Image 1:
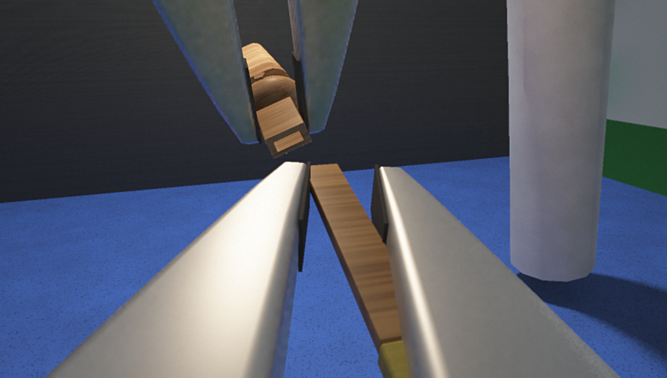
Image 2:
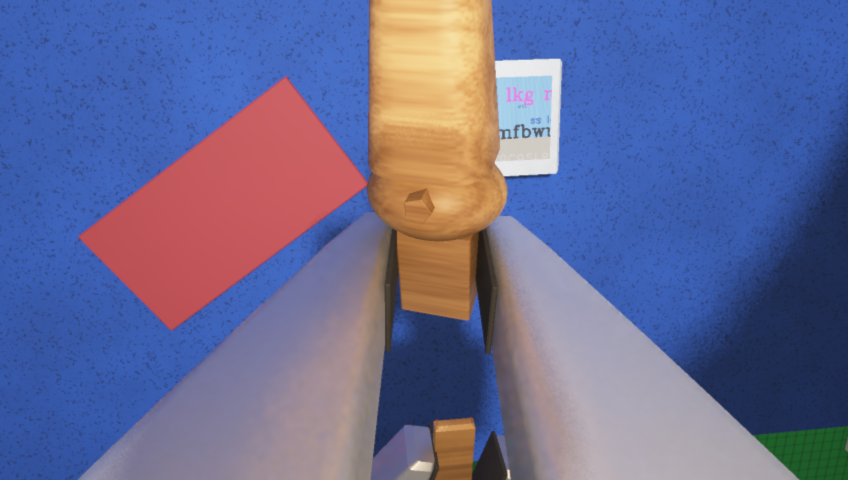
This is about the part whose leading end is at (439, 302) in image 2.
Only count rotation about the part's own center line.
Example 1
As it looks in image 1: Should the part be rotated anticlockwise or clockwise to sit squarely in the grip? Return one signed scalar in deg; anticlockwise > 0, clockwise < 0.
-15
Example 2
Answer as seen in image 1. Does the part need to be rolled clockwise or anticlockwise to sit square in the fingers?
Clockwise
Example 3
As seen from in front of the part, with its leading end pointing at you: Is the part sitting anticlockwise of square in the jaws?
Yes
